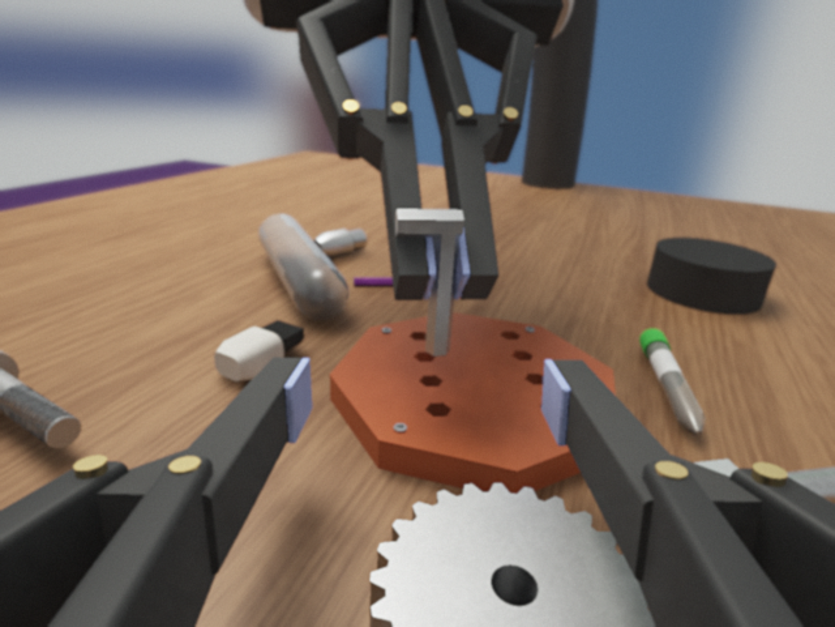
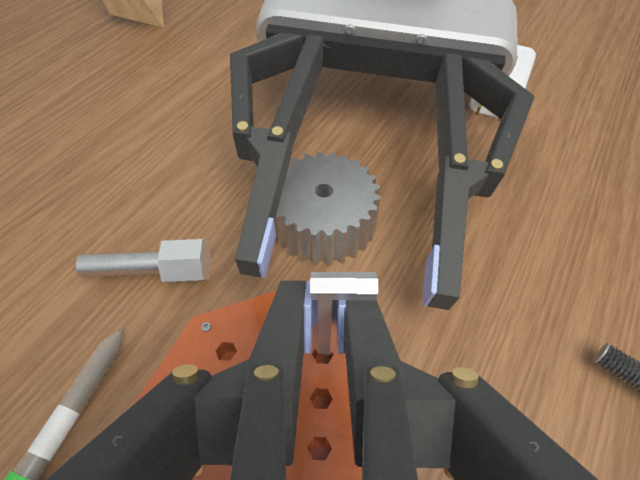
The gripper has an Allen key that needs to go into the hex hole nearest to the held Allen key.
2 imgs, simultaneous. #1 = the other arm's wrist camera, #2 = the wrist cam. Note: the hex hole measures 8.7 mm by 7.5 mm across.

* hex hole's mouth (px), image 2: [322, 354]
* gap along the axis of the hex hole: 18.5 mm
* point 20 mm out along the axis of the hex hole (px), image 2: [322, 332]
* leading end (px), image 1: [437, 351]
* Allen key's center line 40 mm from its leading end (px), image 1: [446, 225]
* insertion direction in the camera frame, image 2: [0.01, 0.59, 0.81]
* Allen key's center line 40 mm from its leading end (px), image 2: [324, 287]
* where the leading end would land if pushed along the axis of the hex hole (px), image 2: [324, 365]
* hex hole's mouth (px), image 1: [438, 409]
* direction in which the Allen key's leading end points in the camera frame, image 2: [0.01, 0.59, 0.81]
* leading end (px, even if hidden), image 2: [324, 345]

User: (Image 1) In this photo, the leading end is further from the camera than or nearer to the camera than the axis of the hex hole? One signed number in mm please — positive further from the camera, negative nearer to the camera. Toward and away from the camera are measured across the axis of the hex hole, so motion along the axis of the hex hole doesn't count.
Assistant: 4.1

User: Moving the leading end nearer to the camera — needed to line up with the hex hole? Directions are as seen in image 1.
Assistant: yes
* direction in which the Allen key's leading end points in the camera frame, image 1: [-0.05, 0.91, 0.42]

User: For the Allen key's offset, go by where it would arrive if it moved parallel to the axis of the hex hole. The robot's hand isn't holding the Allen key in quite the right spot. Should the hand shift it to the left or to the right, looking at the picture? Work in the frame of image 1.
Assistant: It should shift it to the right.
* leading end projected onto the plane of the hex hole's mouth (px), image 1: [433, 401]
